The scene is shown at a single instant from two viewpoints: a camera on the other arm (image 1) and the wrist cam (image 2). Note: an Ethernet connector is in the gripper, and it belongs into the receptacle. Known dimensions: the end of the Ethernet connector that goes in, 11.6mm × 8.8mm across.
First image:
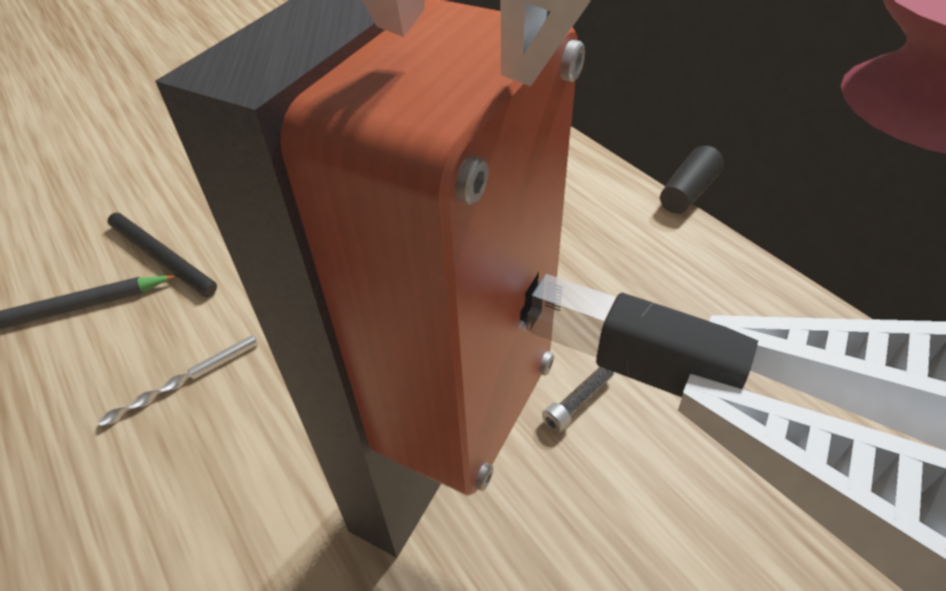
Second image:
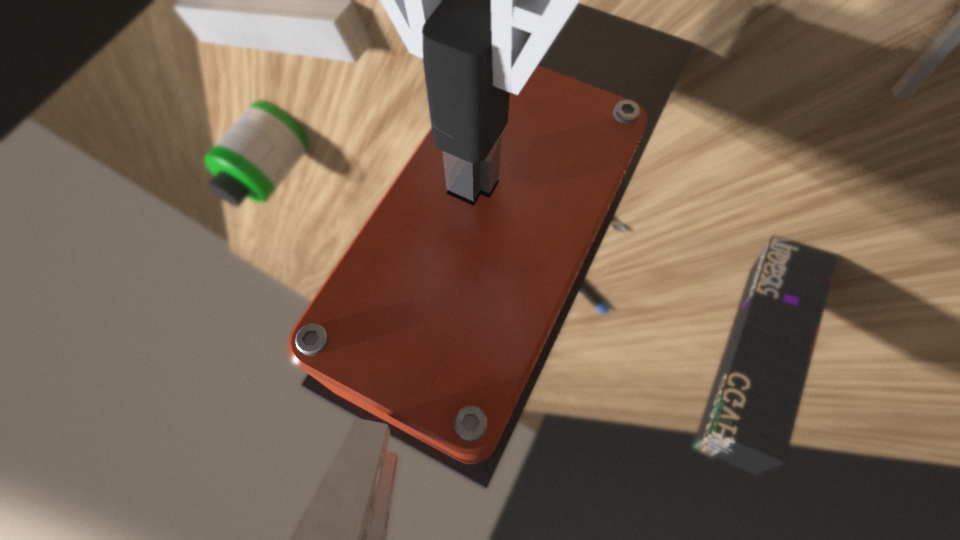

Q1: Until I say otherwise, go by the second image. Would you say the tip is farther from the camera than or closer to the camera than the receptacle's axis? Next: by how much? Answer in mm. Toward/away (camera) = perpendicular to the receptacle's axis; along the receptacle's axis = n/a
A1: 0 mm

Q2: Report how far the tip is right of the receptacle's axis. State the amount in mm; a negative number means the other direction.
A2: 0

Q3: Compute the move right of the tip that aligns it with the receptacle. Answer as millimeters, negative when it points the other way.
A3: 0
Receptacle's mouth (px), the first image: (531, 301)
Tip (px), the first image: (537, 303)
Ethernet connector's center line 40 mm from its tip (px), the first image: (737, 374)
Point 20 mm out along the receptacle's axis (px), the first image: (624, 334)
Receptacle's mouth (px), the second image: (472, 179)
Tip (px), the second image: (472, 175)
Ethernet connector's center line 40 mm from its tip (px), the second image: (468, 25)
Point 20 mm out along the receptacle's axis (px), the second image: (470, 119)
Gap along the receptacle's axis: 1 mm
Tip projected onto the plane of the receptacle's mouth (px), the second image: (472, 179)
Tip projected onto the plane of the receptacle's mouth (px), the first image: (531, 301)
